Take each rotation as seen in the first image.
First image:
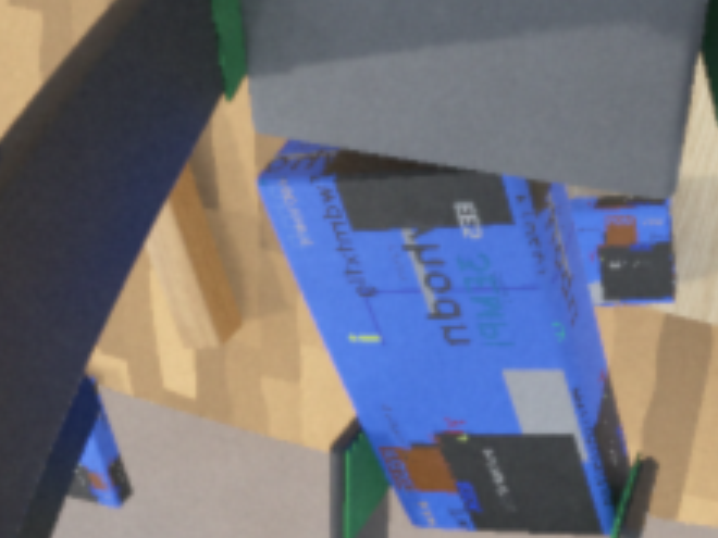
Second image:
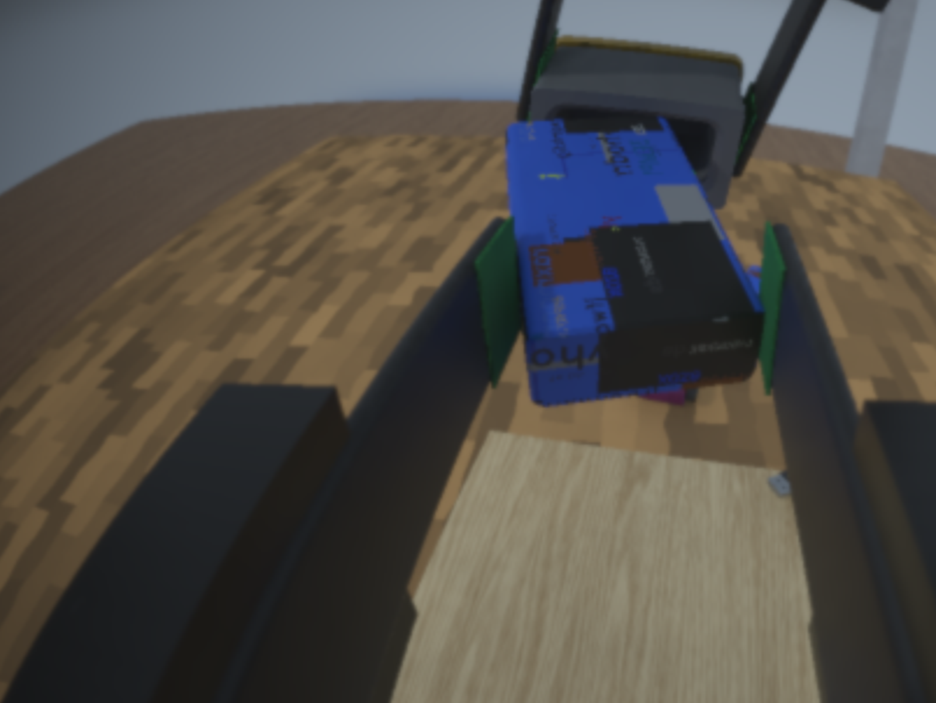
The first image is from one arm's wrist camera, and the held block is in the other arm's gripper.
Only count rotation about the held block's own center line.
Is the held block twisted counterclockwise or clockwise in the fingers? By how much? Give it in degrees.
5 degrees counterclockwise
